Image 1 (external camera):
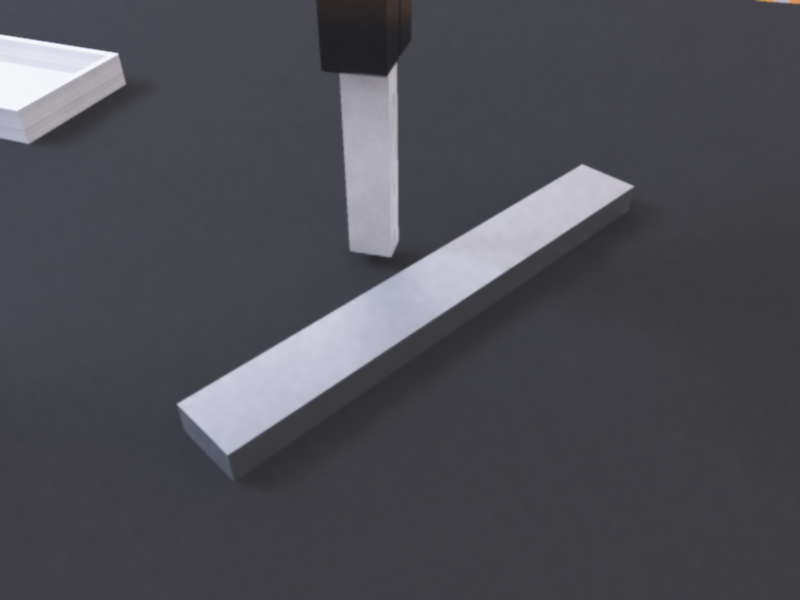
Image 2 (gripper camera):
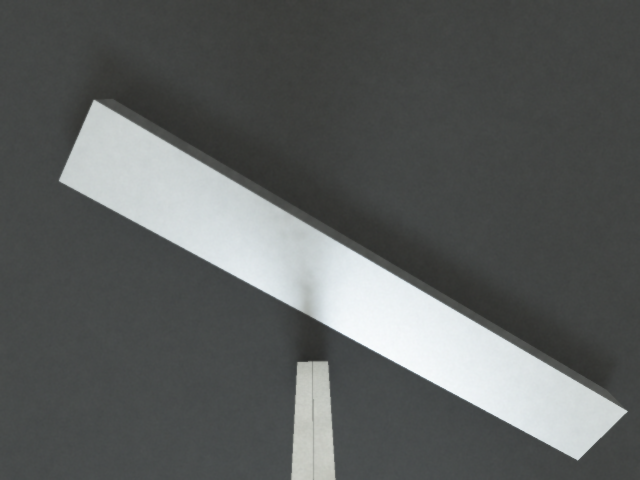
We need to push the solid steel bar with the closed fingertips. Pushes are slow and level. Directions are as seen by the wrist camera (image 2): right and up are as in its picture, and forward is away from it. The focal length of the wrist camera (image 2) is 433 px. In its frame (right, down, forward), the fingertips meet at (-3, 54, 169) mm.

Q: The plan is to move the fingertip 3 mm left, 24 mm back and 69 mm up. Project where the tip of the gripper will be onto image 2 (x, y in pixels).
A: (301, 195)

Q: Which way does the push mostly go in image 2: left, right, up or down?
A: up

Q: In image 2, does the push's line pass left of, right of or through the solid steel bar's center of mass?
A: Left of it

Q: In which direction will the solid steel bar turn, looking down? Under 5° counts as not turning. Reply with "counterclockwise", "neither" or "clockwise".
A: clockwise
